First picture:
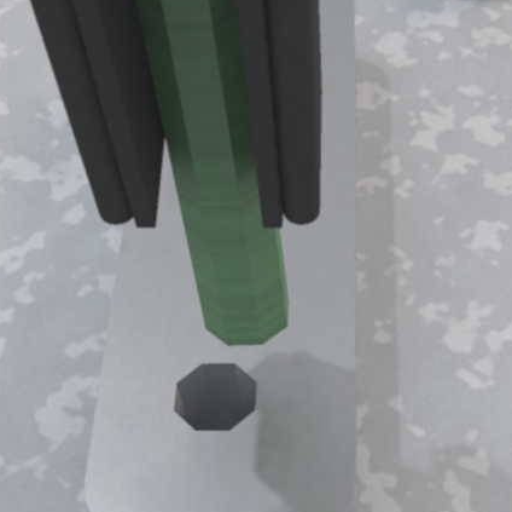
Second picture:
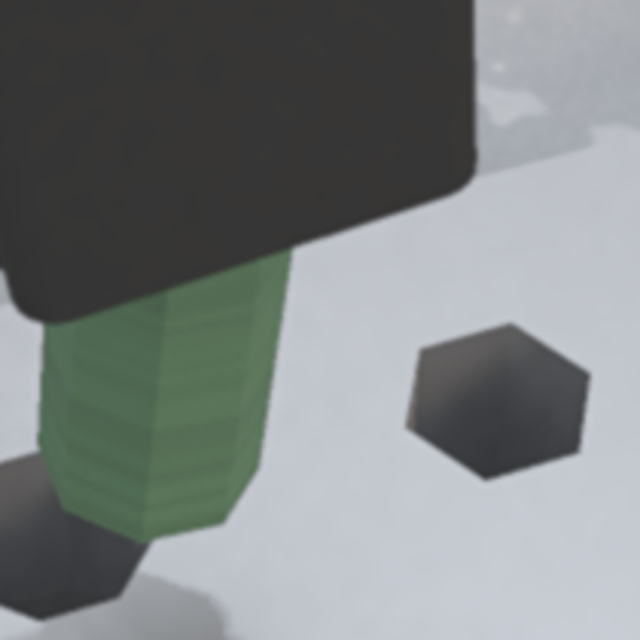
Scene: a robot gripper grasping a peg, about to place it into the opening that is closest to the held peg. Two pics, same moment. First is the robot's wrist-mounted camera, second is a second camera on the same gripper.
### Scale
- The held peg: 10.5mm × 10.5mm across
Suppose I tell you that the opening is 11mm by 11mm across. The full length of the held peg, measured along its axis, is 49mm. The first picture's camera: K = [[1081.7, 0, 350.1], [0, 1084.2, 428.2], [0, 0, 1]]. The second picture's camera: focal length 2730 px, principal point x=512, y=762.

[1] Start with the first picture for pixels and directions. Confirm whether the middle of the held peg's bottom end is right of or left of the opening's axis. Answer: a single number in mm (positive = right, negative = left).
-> 6.1

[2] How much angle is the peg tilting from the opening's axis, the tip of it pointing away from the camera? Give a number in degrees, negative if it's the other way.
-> -7

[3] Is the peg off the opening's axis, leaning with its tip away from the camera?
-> no

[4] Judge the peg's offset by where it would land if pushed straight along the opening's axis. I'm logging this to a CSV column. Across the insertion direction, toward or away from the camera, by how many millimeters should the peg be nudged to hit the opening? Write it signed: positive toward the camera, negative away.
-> 3.4

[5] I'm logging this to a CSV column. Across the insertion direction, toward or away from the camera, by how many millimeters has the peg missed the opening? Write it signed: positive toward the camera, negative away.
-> -3.4
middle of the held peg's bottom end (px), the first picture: x=247, y=315
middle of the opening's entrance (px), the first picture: x=215, y=396
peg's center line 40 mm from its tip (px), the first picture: x=200, y=28
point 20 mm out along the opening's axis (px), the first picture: x=194, y=303
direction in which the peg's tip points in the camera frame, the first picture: [0.05, 0.63, 0.77]
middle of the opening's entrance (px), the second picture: x=48, y=532
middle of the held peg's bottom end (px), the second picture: x=148, y=456
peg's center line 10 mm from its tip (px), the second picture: x=162, y=321
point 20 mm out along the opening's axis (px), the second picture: x=17, y=297
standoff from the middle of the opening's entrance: 11.6 mm
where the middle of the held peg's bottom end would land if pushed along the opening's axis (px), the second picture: x=158, y=583
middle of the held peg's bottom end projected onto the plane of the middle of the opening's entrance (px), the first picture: x=256, y=368
